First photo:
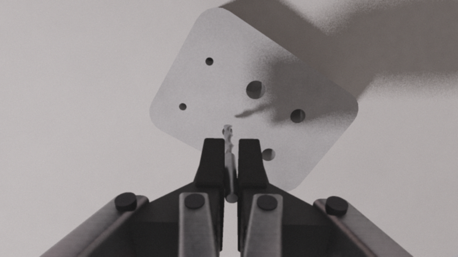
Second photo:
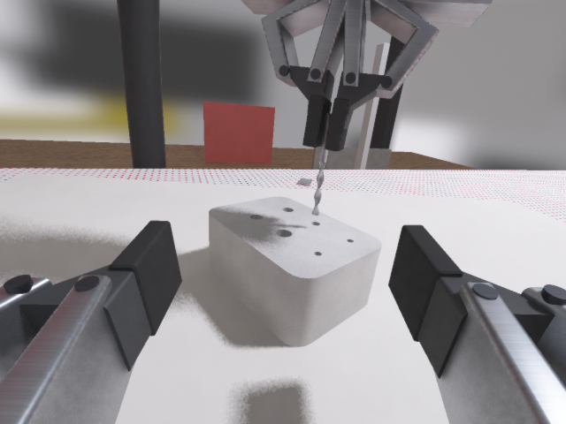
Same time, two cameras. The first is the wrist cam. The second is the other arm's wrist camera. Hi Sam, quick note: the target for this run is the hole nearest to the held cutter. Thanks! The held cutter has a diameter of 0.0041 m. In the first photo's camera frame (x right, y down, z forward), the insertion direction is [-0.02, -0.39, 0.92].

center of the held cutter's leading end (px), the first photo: x=228, y=126
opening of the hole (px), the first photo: x=227, y=131
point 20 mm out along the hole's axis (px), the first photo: x=228, y=149
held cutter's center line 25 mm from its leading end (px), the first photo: x=229, y=150
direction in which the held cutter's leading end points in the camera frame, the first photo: [-0.02, -0.39, 0.92]
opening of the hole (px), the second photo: x=315, y=223
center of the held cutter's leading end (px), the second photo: x=315, y=214
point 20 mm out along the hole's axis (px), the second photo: x=320, y=191
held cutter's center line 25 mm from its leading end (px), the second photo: x=321, y=171
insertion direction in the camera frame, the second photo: [-0.09, 0.92, 0.37]
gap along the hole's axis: 8.2 mm
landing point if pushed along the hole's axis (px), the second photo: x=313, y=227
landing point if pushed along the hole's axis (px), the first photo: x=227, y=119
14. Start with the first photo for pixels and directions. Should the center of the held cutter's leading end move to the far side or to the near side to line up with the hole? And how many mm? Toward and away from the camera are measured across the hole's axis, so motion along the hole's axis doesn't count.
6.4 mm to the far side
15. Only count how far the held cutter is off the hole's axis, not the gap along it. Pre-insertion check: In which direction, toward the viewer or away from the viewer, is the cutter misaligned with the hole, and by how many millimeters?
Toward the viewer, 6.4 mm
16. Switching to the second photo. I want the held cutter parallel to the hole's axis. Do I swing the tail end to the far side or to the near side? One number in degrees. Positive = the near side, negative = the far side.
0
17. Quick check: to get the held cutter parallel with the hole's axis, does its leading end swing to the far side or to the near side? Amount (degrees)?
0 deg
